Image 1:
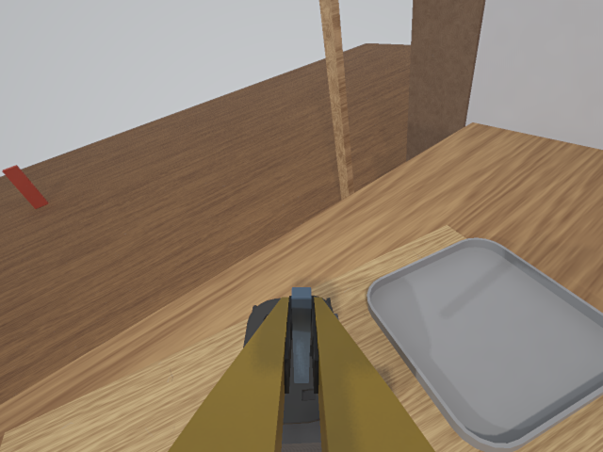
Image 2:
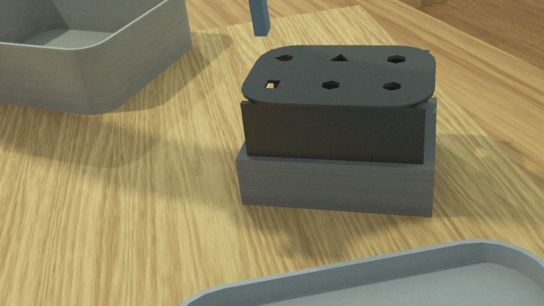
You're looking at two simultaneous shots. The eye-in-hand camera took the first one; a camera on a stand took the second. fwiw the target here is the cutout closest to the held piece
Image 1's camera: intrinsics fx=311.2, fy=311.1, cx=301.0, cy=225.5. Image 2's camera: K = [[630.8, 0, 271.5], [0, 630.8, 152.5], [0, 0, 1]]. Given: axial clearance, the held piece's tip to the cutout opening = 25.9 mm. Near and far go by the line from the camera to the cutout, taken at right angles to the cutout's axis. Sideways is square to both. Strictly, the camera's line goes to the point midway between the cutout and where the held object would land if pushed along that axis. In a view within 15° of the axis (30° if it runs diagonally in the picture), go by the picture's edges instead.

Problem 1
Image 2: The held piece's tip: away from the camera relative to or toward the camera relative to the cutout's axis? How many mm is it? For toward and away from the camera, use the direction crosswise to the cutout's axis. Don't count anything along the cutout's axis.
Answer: 0.5 mm away

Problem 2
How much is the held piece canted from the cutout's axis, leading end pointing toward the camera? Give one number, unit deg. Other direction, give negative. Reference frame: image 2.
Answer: -10

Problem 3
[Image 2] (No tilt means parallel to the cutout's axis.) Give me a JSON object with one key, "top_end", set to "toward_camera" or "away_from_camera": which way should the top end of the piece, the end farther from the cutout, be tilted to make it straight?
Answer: {"top_end": "away_from_camera"}

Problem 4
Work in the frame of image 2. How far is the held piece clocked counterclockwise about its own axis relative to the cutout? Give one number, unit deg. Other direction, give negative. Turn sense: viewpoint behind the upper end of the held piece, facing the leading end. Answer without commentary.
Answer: 0

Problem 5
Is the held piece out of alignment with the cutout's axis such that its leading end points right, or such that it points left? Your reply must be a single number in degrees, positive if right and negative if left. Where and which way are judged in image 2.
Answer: 3
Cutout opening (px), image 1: [308, 394]
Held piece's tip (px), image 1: [301, 378]
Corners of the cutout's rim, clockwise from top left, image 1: [302, 389], [315, 388], [315, 399], [302, 400]
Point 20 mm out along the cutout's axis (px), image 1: [303, 379]
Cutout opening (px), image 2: [272, 83]
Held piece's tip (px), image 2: [262, 32]
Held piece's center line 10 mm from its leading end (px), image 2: [259, 12]
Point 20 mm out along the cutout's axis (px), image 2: [268, 44]
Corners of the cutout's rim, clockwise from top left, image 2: [268, 79], [280, 80], [276, 87], [264, 87]
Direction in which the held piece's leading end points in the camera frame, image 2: [0.13, 0.74, 0.66]
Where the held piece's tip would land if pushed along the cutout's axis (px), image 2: [268, 83]
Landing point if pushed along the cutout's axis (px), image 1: [308, 397]
